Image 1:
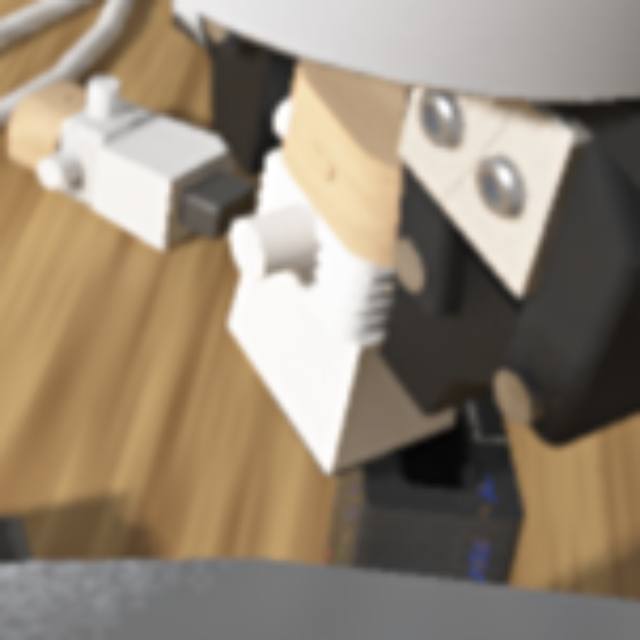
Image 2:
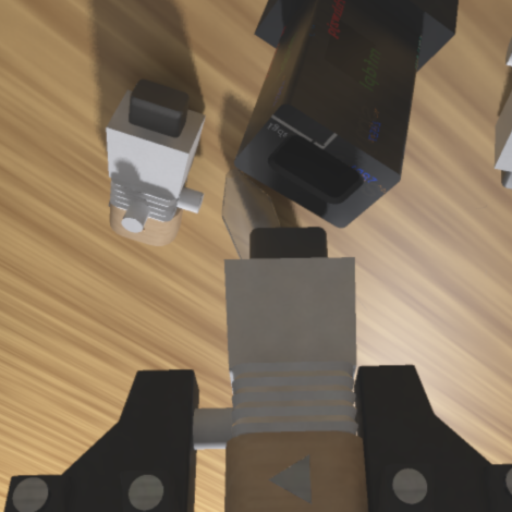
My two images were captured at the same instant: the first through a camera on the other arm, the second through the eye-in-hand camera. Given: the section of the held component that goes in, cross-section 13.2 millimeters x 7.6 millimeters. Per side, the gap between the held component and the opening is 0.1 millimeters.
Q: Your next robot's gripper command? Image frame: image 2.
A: Tilt the held component's rear end 14.2° left and 5.8° toward the camera, pivoting on its tip. Turn it 30.9° clockwise, as seen from its rear end. Shift the held component 1.5 mm right and 13.3 mm toward the camera. Then guide it straight in.

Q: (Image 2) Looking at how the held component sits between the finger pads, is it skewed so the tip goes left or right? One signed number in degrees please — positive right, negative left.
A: 0.0

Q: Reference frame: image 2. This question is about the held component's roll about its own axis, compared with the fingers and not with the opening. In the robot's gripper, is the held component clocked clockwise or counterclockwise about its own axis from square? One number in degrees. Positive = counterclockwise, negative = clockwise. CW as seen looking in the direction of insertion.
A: 0.0

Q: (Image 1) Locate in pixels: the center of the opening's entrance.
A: (435, 444)

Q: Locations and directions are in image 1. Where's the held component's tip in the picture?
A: (327, 423)

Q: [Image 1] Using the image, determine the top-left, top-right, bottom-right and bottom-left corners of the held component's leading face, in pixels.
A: (269, 391), (325, 370), (385, 456), (328, 479)

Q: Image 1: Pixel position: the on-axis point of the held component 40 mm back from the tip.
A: (389, 160)

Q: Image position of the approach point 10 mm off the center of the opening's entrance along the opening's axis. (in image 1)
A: (450, 371)

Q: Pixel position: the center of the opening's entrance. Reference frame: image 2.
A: (315, 171)

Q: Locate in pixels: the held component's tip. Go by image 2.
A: (287, 238)

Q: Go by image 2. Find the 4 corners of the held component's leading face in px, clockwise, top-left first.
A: (251, 227), (324, 226), (322, 249), (252, 250)

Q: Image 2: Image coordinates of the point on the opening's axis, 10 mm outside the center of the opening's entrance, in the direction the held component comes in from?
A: (304, 215)

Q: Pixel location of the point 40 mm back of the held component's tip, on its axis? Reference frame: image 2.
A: (294, 471)

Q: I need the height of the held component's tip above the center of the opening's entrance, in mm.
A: 4.3 mm

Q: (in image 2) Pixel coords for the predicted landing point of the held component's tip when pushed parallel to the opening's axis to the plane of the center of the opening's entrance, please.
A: (292, 220)

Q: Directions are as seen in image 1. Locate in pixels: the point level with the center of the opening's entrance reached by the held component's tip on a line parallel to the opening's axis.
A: (321, 455)
